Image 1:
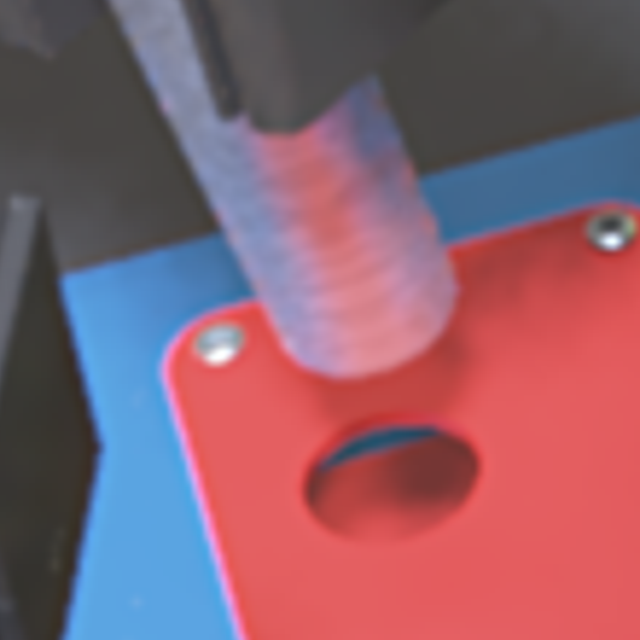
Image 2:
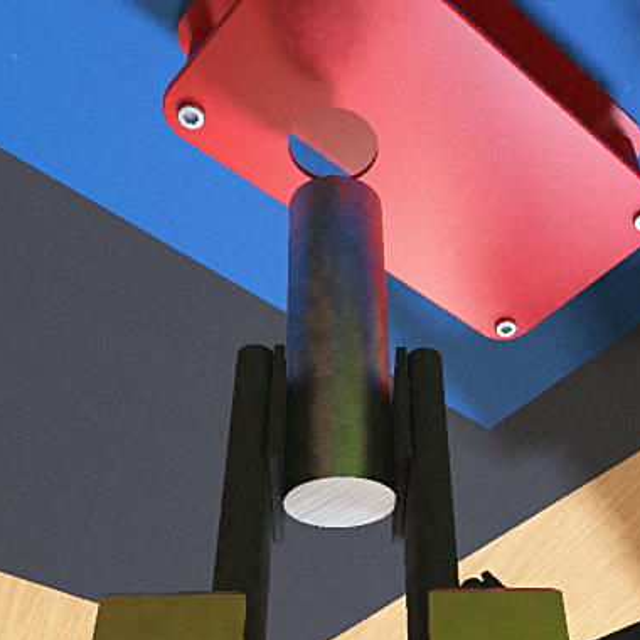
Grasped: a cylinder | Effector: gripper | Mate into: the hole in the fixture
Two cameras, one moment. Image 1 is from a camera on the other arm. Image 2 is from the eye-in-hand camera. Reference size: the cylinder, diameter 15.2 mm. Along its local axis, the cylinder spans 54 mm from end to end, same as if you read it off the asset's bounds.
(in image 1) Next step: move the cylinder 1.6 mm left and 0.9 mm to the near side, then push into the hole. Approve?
No. Tilt the cylinder's rear end 6 degrees right and 7 degrees to the far side, pivoting on its tip. Then make that move, and slide it straight in.
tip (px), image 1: (365, 302)
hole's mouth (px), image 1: (391, 475)
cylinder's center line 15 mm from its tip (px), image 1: (314, 186)
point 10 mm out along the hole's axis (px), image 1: (371, 398)
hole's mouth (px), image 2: (333, 146)
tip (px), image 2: (335, 208)
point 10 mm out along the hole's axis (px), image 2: (333, 180)
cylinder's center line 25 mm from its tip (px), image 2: (337, 331)
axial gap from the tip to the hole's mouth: 20.2 mm
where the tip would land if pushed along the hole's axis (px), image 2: (335, 138)
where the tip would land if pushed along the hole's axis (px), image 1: (407, 464)
